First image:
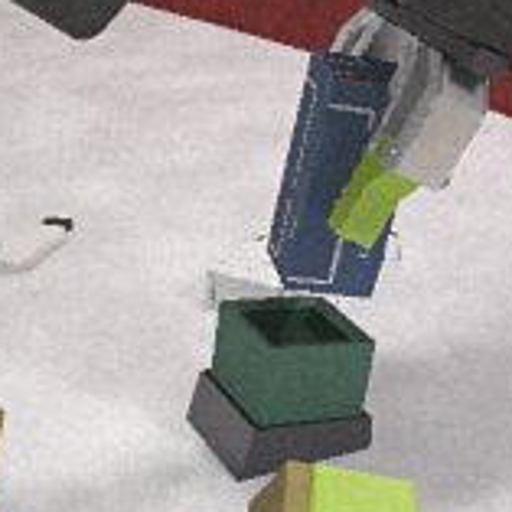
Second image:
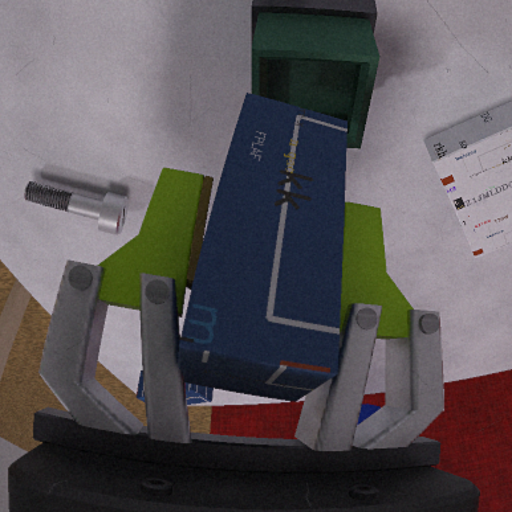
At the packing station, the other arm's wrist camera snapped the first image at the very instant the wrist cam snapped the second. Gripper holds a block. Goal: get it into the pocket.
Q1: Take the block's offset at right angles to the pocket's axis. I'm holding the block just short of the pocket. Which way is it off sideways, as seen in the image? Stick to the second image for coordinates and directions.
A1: Left.
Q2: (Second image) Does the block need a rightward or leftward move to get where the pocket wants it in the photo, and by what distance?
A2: Rightward, 7 mm
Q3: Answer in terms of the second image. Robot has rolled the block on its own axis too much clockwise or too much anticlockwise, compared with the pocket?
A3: clockwise
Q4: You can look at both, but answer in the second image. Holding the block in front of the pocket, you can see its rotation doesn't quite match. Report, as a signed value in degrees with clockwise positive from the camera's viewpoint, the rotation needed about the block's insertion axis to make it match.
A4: -13 degrees
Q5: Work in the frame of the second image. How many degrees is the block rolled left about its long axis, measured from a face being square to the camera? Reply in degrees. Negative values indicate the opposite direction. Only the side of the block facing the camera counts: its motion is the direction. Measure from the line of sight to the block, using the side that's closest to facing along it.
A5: -7
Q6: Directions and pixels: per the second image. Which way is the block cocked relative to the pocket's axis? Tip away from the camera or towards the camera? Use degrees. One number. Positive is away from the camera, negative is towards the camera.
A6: -1
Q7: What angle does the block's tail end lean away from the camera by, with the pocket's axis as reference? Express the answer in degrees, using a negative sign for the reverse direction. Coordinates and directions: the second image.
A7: 1
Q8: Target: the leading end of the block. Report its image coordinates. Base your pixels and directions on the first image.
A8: (317, 274)
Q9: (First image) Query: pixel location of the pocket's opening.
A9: (296, 320)
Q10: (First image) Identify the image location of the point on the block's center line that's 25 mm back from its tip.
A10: (338, 193)
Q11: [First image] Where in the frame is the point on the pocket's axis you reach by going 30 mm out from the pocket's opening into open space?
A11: (312, 223)
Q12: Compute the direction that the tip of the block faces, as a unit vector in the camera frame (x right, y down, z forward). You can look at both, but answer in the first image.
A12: [-0.21, 0.79, 0.57]
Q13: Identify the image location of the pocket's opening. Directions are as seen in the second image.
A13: (311, 102)
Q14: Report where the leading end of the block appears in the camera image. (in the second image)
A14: (284, 141)
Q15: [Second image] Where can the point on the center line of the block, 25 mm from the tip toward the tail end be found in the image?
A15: (270, 219)
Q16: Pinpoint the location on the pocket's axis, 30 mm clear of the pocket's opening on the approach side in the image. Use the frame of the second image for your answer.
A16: (313, 177)
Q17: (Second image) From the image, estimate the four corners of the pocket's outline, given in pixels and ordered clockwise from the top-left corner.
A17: (266, 63), (362, 68), (349, 138), (266, 134)
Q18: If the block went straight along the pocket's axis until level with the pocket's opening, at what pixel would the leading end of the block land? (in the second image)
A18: (286, 101)
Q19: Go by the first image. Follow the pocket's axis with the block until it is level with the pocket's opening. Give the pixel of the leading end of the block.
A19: (308, 330)
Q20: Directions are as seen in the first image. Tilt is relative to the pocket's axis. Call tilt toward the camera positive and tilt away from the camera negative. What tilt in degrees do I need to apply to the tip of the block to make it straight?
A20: +4°
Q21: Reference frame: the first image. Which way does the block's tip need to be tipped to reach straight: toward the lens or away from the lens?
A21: Toward the lens, by 4°.
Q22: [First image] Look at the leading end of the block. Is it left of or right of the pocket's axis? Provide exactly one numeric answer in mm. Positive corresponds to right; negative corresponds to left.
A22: 4
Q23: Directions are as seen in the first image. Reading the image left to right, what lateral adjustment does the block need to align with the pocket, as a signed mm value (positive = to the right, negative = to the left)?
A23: -4 mm
